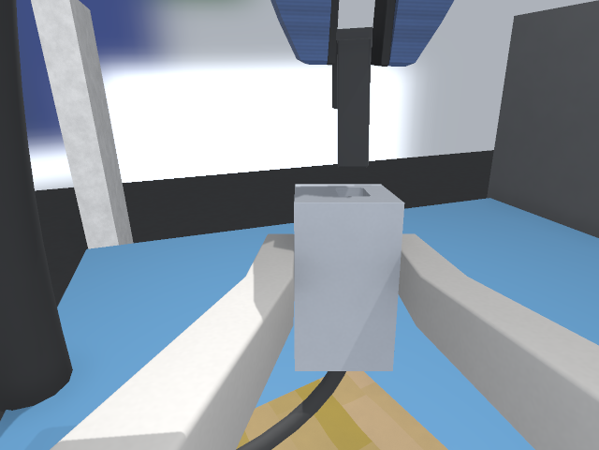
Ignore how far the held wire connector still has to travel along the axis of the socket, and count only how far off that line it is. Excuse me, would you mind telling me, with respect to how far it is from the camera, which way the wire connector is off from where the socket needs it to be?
Too near the camera
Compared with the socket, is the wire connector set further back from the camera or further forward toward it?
Further forward
